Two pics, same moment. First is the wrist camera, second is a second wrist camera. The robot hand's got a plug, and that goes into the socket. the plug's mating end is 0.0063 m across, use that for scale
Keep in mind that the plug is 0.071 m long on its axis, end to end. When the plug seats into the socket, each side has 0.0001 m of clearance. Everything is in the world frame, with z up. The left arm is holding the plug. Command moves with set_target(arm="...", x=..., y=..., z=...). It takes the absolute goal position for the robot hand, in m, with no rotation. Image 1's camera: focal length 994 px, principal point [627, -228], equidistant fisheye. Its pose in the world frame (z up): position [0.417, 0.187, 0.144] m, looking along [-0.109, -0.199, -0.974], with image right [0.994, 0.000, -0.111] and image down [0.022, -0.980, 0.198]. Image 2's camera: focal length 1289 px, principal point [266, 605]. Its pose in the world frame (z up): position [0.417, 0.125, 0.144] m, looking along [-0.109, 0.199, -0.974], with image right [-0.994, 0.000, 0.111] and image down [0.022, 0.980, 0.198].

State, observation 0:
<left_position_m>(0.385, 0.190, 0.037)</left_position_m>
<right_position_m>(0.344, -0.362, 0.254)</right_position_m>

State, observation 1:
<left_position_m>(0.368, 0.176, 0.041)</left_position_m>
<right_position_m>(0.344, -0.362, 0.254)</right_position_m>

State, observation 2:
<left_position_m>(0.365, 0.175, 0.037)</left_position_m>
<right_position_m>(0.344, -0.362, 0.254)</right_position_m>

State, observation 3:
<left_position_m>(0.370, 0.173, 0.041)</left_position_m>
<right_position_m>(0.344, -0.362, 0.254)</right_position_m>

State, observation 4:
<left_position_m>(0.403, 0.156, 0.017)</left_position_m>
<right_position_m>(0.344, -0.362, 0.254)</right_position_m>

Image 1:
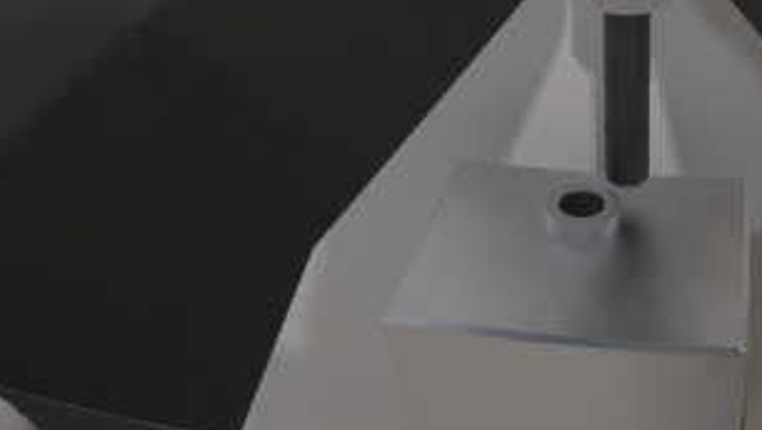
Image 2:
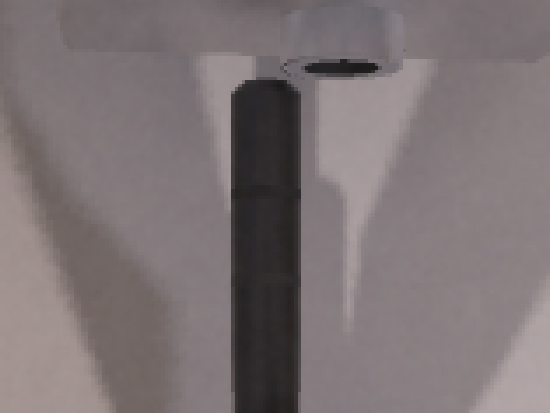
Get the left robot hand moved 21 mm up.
set_target(arm="left", x=0.403, y=0.156, z=0.038)
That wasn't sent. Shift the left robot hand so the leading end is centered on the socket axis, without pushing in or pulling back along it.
set_target(arm="left", x=0.397, y=0.156, z=0.024)
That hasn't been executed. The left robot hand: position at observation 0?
(0.385, 0.190, 0.037)
